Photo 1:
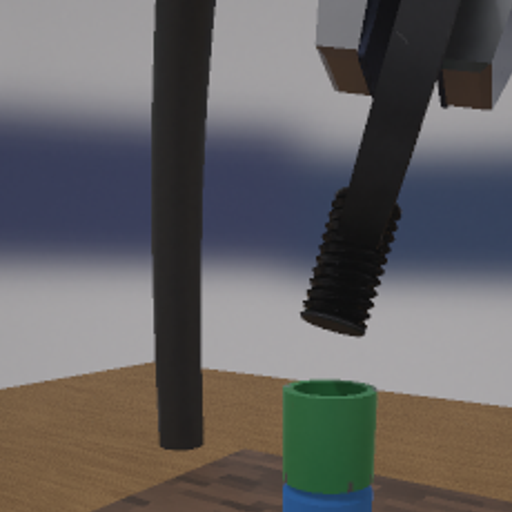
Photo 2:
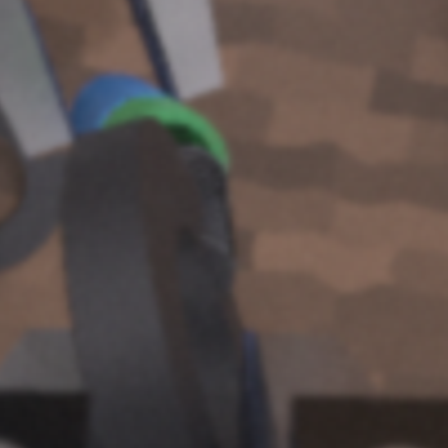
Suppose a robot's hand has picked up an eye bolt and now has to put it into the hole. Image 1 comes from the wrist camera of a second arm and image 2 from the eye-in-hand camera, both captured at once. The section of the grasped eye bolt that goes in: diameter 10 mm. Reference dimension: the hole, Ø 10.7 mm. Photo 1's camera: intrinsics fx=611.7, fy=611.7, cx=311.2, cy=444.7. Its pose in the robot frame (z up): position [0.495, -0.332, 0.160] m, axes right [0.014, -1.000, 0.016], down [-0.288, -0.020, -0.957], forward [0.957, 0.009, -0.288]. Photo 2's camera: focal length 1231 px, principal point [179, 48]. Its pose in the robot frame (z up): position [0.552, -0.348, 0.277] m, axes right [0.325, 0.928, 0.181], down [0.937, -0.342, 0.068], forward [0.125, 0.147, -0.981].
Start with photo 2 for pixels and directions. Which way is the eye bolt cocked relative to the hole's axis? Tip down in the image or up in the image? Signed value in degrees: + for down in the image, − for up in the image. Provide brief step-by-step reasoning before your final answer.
Tip at [182, 183]
30 mm back along its center line: [184, 357]
If it were straight, that would be at [250, 248]
The difference has a component of 112.8 px down in the image
At about 11.92 px/mm, that's 112.8 / 11.92 = 9.5 mm
Its tail end leans asin(9.5 / 30) = 18° that way, so its tip points up in the image
So: -18
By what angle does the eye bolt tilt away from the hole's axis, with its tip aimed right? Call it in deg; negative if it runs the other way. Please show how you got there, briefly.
Tip at [182, 183]
30 mm back along its center line: [184, 357]
If it were straight, that would be at [250, 248]
The difference has a component of 61.3 px left
At about 11.99 px/mm, that's 61.3 / 11.99 = 5.1 mm
Its tail end leans asin(5.1 / 30) = 10° that way, so its tip points right
So: 10
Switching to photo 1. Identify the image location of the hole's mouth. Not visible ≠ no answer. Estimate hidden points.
[330, 388]
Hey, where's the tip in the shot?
[331, 326]
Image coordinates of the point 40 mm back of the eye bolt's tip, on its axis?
[414, 46]
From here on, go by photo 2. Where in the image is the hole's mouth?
[168, 168]
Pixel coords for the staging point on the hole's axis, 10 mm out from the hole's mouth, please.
[184, 183]
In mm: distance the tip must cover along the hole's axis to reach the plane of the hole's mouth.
8.8 mm
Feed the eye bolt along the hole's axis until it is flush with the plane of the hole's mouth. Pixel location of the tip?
[168, 169]
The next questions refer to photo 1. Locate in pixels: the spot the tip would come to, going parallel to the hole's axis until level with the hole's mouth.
[330, 388]
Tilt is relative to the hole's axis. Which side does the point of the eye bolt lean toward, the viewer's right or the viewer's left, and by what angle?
The viewer's left, 15°
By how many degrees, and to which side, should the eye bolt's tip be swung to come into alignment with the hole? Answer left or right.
15 degrees, right
